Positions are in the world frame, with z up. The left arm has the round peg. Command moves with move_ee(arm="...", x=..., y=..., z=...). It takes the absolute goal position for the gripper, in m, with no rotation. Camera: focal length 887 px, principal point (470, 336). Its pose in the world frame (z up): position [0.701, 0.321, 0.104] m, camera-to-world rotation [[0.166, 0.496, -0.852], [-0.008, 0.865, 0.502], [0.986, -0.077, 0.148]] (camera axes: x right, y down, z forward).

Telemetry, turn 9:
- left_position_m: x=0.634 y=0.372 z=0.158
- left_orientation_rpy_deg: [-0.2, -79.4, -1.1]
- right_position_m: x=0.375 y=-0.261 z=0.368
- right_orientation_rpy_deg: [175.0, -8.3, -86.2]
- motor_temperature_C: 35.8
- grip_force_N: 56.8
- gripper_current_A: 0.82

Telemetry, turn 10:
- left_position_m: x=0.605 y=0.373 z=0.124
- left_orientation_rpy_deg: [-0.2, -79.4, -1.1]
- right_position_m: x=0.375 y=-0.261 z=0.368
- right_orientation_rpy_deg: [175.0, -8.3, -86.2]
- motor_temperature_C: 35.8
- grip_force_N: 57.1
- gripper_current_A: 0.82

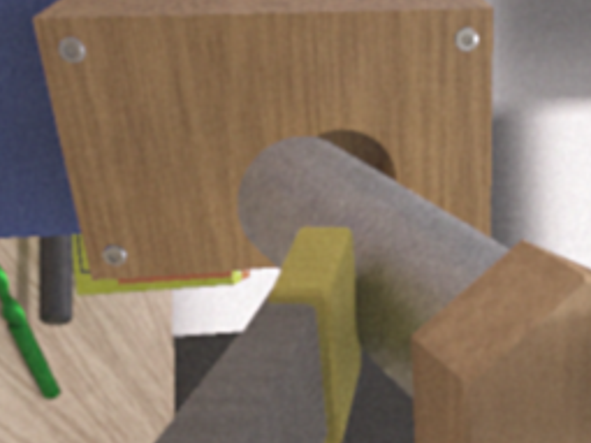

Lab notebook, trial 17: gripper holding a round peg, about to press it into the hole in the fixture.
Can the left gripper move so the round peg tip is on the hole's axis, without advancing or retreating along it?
move_ee(arm="left", x=0.605, y=0.382, z=0.132)
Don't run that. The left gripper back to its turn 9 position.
move_ee(arm="left", x=0.634, y=0.372, z=0.158)
